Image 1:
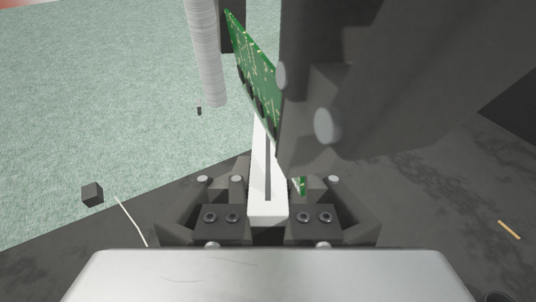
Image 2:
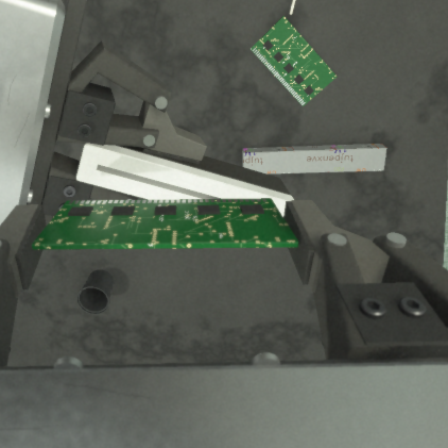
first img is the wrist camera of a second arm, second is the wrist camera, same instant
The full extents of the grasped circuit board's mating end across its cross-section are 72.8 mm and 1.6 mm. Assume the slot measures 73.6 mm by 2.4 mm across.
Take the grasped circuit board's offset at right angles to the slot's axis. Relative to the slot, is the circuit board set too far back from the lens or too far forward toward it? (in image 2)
Too far forward toward the lens, 4.5 mm.
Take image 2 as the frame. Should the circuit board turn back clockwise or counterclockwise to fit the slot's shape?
clockwise
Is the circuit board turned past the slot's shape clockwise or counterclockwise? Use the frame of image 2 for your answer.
counterclockwise
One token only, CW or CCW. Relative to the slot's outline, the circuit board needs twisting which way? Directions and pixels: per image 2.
CW
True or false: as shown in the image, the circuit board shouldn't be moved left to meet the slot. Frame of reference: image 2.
True
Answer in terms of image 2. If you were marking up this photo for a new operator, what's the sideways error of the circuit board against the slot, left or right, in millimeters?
Left, 8.3 mm
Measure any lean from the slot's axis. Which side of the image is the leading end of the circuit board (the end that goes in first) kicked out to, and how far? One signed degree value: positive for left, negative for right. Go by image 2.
-3°
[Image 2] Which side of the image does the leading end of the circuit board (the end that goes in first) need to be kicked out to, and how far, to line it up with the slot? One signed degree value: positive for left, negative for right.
3°
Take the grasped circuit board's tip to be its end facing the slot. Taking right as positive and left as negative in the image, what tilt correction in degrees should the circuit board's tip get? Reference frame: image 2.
-3°
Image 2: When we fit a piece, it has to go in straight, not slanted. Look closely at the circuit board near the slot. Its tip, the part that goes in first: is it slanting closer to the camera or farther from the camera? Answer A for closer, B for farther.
B
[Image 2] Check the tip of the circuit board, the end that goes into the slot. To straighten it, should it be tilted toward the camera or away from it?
Toward the camera
